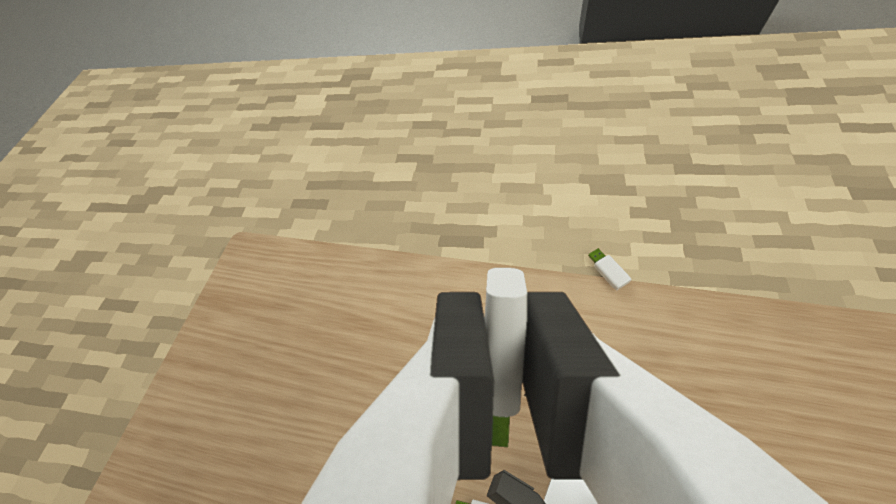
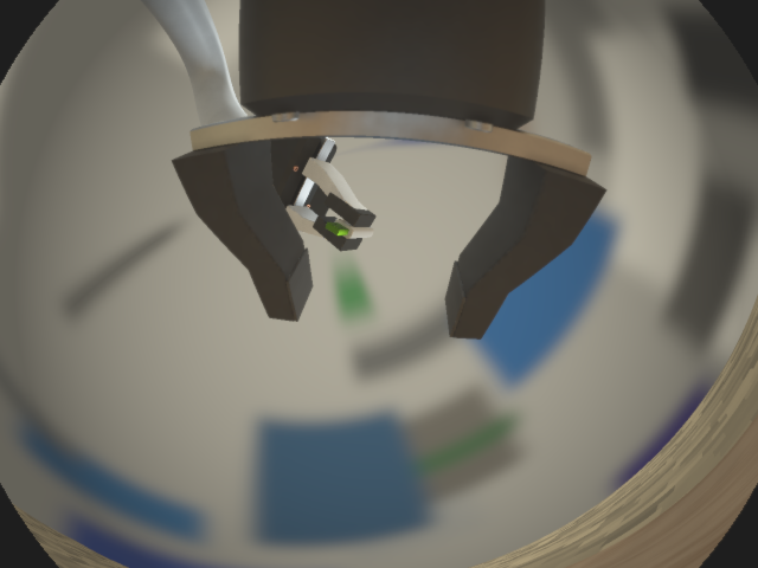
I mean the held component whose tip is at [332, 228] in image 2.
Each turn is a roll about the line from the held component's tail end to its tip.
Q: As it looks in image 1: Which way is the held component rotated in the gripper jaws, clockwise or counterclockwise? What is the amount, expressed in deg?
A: 6° clockwise

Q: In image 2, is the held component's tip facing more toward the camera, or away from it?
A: toward

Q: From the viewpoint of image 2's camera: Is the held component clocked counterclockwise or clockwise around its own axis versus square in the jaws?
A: counterclockwise

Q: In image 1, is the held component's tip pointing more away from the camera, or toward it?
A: away

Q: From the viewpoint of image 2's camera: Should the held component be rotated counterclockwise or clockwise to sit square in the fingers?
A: clockwise
